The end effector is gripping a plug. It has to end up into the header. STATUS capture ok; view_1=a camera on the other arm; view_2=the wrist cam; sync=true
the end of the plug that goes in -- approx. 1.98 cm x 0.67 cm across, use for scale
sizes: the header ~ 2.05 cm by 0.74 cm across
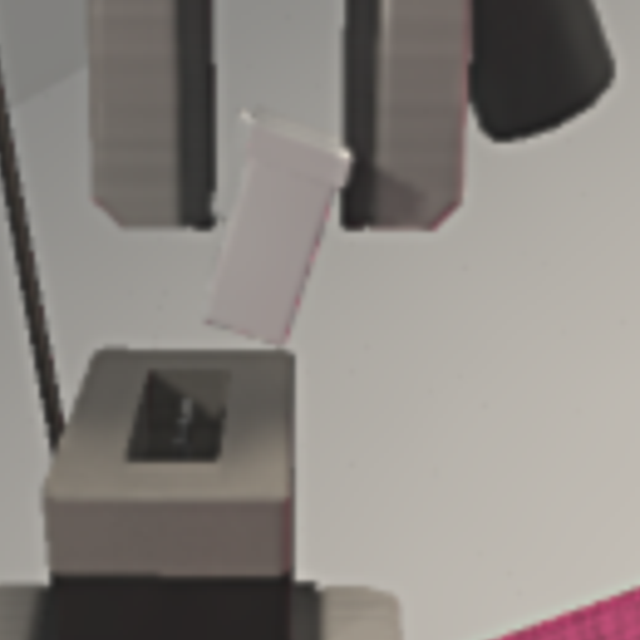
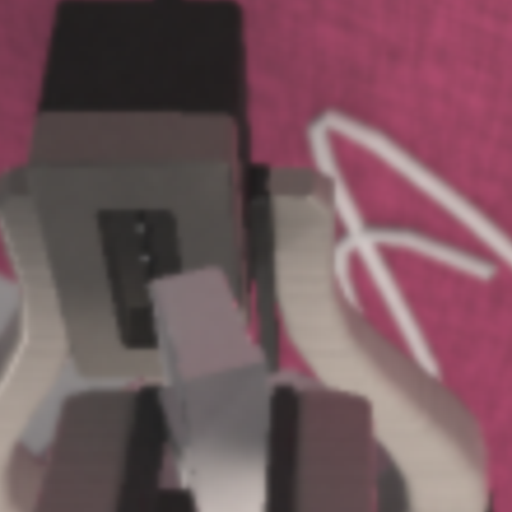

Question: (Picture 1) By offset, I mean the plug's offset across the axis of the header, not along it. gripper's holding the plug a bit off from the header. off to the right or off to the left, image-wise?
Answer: to the right
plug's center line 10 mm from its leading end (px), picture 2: (221, 423)
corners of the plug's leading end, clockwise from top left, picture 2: (148, 278), (221, 263), (236, 414), (171, 430)
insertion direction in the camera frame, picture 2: [0.01, -0.83, 0.56]
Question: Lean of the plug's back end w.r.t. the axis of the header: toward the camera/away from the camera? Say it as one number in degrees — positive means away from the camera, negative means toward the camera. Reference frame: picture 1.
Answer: 6.3
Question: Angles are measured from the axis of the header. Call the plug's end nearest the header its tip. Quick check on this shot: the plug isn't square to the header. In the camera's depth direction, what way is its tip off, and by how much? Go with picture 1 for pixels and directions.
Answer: Toward the camera, 6.3°
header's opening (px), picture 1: (181, 412)
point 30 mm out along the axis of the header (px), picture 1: (165, 18)
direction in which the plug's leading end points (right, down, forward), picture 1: [-0.31, 0.86, 0.39]
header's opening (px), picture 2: (146, 283)
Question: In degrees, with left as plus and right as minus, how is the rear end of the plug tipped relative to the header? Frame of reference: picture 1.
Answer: -18.4°
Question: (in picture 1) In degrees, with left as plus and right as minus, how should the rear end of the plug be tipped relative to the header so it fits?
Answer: +18.4°
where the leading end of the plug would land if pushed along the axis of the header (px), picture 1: (246, 412)
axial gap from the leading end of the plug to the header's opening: 9 mm
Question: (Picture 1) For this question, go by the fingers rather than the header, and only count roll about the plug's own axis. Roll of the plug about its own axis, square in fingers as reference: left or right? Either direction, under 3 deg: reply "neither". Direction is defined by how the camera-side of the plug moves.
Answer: neither
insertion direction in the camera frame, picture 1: [-0.01, 0.85, 0.53]
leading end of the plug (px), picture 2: (195, 350)
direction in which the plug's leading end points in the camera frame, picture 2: [-0.30, -0.71, 0.63]
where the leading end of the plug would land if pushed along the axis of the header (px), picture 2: (200, 282)
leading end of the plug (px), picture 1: (244, 309)
